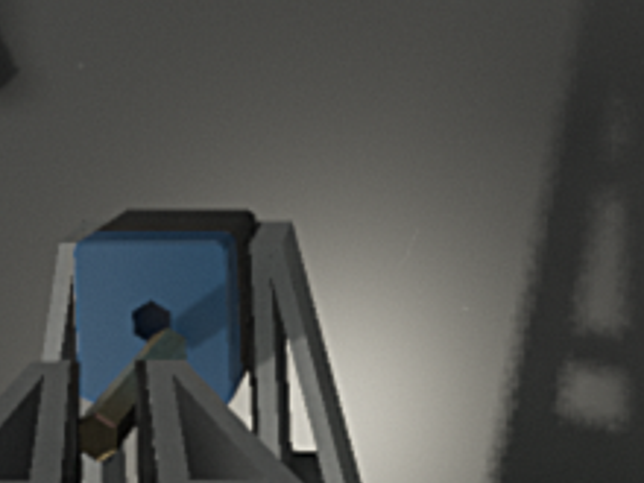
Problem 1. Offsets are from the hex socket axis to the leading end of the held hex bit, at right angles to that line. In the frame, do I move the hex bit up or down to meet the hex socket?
up
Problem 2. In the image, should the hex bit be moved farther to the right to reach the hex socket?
No
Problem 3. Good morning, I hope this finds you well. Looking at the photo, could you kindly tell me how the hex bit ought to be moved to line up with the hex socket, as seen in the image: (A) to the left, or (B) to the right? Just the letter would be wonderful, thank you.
A
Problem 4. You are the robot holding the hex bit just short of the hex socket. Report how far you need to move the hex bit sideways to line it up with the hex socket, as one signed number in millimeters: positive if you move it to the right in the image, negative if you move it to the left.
-2.4 mm
